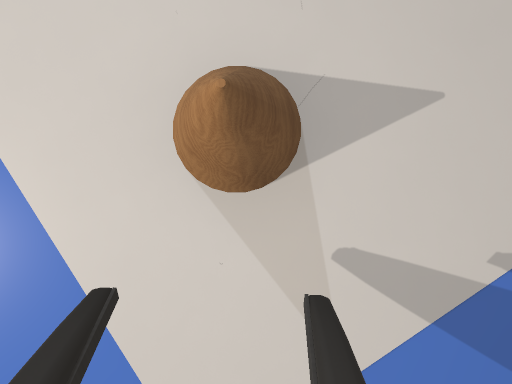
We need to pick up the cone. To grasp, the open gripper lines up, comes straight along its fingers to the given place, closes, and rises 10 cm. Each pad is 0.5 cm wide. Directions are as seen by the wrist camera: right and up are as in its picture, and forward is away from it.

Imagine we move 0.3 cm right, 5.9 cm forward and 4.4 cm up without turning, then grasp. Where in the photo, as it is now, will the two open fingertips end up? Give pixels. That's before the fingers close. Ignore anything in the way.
(166, 175) and (295, 178)

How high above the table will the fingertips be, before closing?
0.8 cm

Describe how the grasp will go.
A finger catches its edge, and pushes it aside.

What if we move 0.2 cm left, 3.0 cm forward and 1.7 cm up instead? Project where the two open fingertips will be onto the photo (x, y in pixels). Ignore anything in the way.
(138, 234) and (289, 238)
